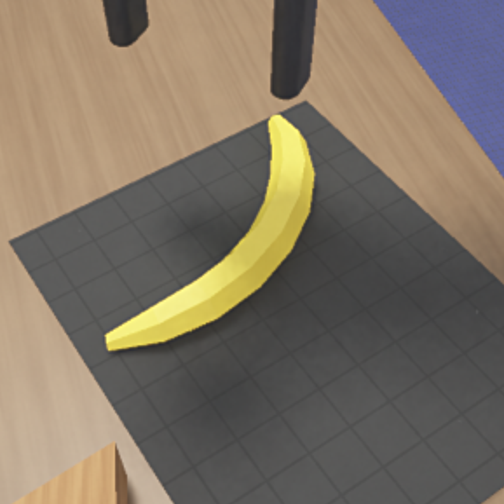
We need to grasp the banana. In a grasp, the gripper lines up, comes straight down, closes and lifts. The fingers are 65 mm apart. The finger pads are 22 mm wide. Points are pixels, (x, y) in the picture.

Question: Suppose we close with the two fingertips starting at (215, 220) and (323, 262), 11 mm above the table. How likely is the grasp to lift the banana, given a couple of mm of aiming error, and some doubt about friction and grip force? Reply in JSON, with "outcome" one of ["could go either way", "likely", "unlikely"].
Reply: {"outcome": "could go either way"}
